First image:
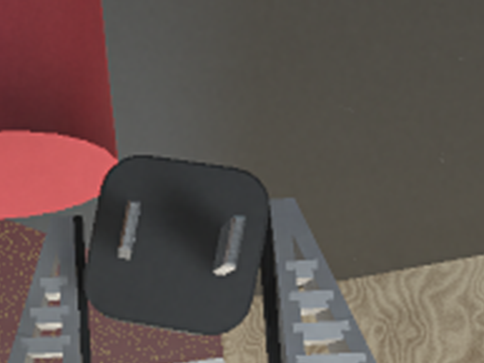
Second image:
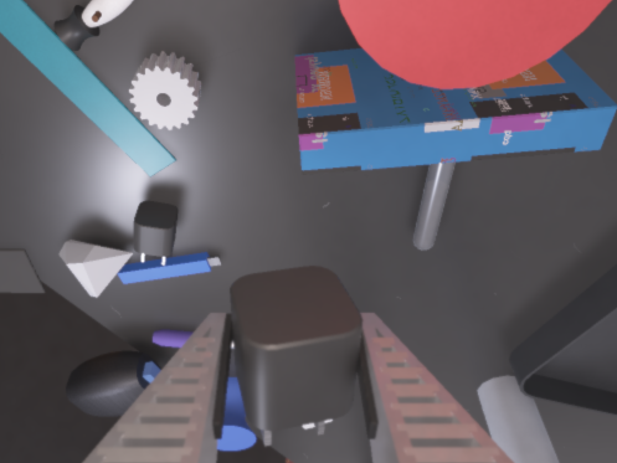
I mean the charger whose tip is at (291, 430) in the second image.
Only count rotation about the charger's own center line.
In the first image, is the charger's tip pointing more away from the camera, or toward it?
toward
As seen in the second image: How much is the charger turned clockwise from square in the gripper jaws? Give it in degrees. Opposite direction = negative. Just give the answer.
-14
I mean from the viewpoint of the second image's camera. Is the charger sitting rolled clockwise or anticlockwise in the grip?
anticlockwise
